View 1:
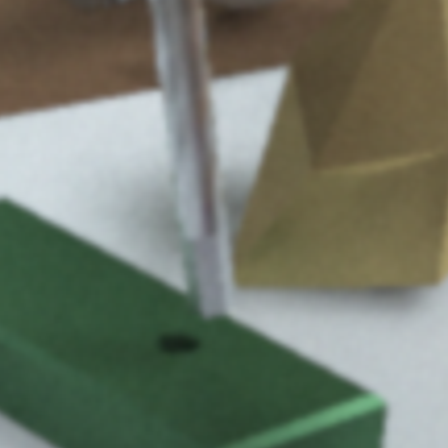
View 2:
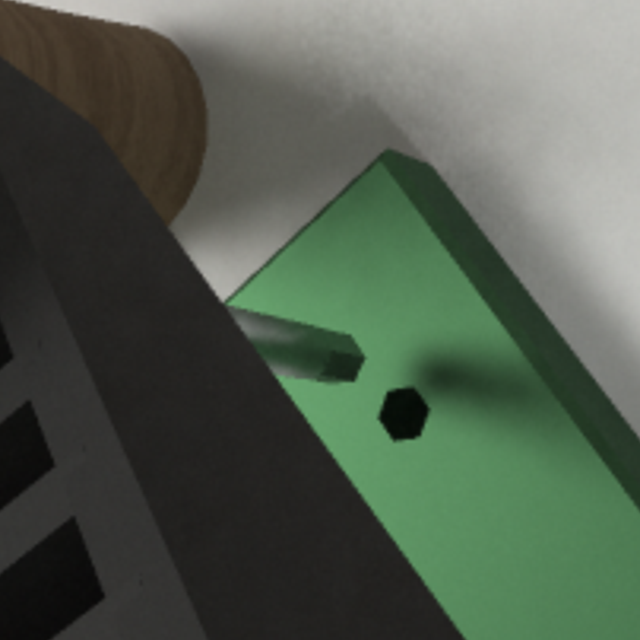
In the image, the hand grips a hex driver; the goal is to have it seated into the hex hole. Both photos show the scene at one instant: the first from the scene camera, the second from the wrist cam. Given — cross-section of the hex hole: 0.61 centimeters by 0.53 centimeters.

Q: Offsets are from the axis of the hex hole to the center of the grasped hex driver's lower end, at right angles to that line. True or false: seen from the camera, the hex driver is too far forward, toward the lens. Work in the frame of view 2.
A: False

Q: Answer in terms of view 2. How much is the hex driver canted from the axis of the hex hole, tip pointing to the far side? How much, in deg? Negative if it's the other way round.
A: 11

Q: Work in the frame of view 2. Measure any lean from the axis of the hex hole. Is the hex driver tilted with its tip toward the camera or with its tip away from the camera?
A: It's tilted 11° with its tip away from the camera.

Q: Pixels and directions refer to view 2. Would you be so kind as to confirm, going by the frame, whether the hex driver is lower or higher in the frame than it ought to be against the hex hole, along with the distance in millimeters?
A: Higher, 3.8 mm

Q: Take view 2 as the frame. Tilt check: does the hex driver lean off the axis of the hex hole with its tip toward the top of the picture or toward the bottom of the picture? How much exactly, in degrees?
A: Up, 1°
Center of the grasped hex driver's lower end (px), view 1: [212, 311]
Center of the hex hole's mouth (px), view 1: [177, 343]
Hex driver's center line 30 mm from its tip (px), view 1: [182, 56]
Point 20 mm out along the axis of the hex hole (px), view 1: [187, 183]
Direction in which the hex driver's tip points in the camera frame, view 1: [0.18, 0.84, 0.52]
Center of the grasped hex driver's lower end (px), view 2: [341, 359]
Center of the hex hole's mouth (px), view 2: [403, 413]
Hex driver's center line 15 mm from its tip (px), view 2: [284, 347]
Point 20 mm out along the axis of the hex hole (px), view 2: [298, 387]
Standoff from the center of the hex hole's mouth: 6.4 mm
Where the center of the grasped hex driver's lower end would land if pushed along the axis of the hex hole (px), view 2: [374, 368]
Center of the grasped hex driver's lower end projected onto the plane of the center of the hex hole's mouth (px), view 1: [208, 361]

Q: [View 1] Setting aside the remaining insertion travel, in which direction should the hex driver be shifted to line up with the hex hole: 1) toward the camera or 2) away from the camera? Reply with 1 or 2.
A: 2
